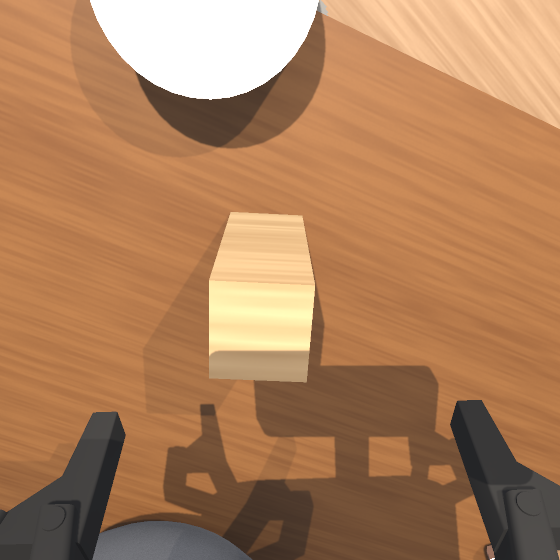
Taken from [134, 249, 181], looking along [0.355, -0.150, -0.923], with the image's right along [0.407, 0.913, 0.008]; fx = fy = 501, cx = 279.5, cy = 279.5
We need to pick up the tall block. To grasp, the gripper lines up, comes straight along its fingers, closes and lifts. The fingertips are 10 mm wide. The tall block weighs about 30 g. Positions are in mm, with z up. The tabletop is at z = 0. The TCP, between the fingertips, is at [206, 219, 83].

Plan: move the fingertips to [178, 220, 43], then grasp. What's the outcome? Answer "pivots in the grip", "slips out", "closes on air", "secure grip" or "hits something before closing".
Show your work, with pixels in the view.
Open fingertips: [112, 265] and [383, 256]
Their height above the table: 43 mm
Way in: clear.
The fingers overlap it by 25 mm from their tips.
Width at the pads: 26 mm
Once gripped, the pads press on it head-on.
Weight: about 30 g
Center of mass: [262, 284]
The pads can hold that.
Answer: secure grip
